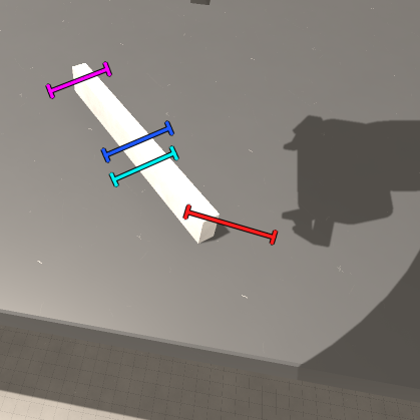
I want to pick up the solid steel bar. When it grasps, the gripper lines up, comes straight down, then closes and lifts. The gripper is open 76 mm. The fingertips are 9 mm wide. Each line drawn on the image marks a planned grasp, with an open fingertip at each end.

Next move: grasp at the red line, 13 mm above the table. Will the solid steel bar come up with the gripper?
No
